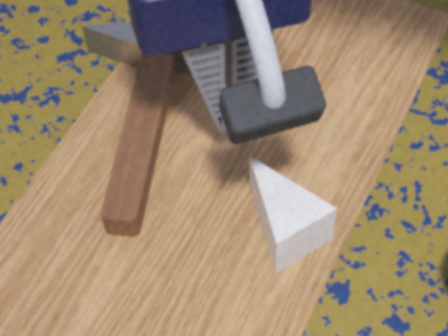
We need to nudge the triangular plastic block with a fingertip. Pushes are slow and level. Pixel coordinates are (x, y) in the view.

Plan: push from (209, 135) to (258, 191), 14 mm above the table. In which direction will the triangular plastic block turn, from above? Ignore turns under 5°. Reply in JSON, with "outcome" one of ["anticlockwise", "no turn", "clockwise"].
{"outcome": "no turn"}
